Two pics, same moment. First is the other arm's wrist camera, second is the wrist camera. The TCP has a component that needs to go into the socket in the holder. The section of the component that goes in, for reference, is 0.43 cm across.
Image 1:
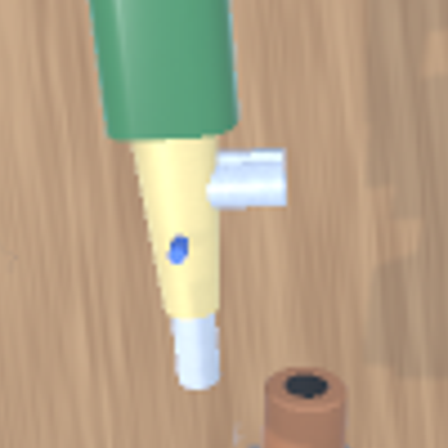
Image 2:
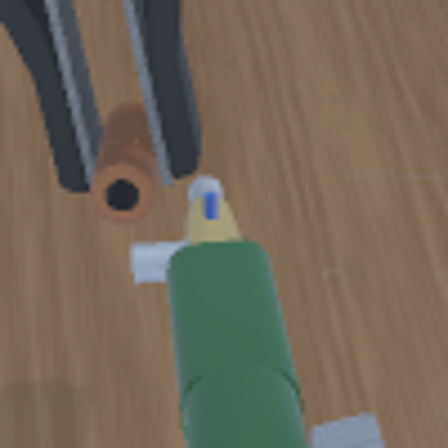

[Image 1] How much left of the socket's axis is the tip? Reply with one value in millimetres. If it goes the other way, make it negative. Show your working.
Tip at (199, 378), socket at (306, 385)
Gap along the axis ≈ 0.3 mm
Pushed straight in, it lands at (199, 381)
Its miss has a component of 106.5 px left
Scale that way ≈ 9.98 px/mm
Offset = 106.5 / 9.98 = 10.7 mm
=> +10.7

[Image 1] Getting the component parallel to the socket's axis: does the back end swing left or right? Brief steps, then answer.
Tip at (199, 378)
30 mm back along its center line: (169, 90)
If it were straight, that would be at (199, 88)
The difference has a component of 29.7 px left
At about 11.13 px/mm, that's 29.7 / 11.13 = 2.7 mm
Its back end leans asin(2.7 / 30) = 5° that way, so its tip points right
=> right

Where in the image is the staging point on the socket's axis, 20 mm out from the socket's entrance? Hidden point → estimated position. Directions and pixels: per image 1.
(314, 199)

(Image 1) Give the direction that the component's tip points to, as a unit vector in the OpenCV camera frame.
[0.10, 0.92, 0.39]

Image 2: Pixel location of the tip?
(205, 191)

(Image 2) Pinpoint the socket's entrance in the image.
(122, 195)

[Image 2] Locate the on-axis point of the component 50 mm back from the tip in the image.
(234, 371)

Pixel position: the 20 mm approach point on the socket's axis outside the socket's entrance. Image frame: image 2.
(110, 261)

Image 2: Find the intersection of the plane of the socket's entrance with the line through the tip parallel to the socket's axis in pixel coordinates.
(205, 190)
